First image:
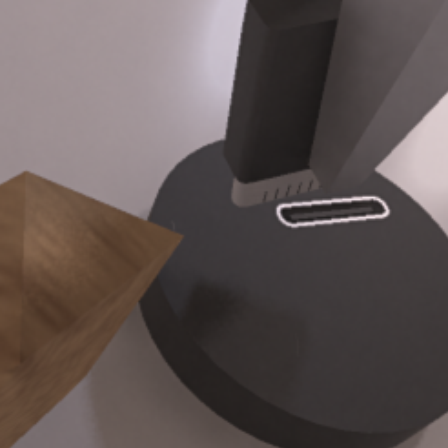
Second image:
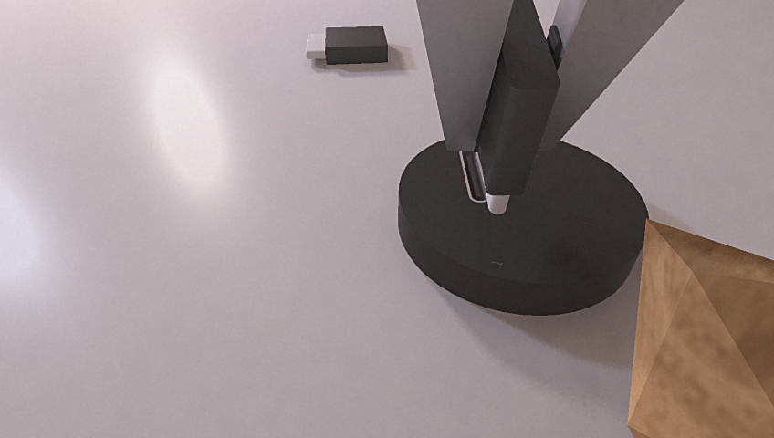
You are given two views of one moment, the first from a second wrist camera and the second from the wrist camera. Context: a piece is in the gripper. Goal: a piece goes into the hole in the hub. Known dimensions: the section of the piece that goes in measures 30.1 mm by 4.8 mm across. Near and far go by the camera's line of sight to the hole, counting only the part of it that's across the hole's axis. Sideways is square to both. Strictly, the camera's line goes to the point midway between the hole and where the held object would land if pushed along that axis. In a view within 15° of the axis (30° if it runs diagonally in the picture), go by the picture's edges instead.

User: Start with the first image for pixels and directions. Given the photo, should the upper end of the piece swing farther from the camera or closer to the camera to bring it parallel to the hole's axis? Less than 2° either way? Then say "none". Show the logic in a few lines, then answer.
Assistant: Tip at [297, 185]
10 mm back along its center line: [307, 152]
If it were straight, that would be at [318, 152]
The difference has a component of 5.1 px closer to the camera
At about 3.02 px/mm, that's 5.1 / 3.02 = 1.7 mm
Its upper end leans asin(1.7 / 10) = 10° that way, so its tip points farther from the camera
Final answer: farther

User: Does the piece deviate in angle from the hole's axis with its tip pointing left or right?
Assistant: right

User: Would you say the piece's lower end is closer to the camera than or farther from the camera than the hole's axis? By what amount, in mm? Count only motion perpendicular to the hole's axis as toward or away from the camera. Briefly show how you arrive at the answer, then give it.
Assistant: The first image: tip at [297, 185], hole at [334, 210]
The second image: tip at [490, 173], hole at [473, 173]
Let g be the gap along the axis, d the offset away from the first image's camera, and s the offset to the right in the first image
s ≈ -10.0 mm
In the first image it looks 0.2 mm out along the axis: 0.78 g + 0.63 d + 0.02 s = 0.2
In the second image it looks 5.1 mm across the axis (right is positive): -0.78 d + 0.62 s = 5.1
Solving: g = 12.2 mm, d = -14.5 mm
Final answer: 14.5 mm closer

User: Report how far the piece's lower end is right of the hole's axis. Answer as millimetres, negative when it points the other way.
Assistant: -10.0
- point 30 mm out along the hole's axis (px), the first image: [403, 117]
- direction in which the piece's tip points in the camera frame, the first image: [-0.02, 0.58, 0.81]
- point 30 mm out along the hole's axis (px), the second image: [485, 92]
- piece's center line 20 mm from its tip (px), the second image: [502, 124]
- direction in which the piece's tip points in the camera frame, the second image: [0.03, 0.57, 0.82]
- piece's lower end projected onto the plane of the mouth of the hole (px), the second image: [485, 205]
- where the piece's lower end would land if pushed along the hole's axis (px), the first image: [274, 221]
